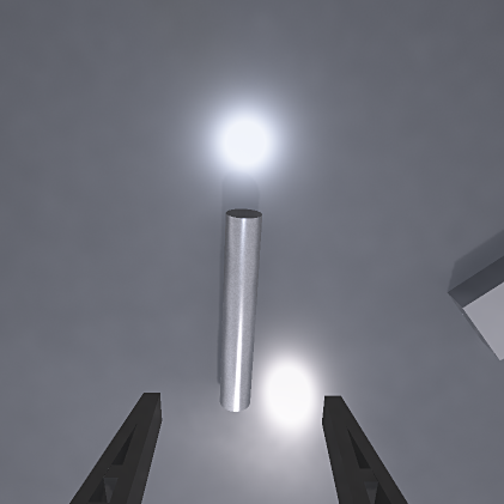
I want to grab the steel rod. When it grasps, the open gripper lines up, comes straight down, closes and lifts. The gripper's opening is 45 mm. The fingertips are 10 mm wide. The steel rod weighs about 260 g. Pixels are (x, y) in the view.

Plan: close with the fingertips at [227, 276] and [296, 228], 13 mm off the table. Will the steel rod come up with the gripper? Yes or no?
No
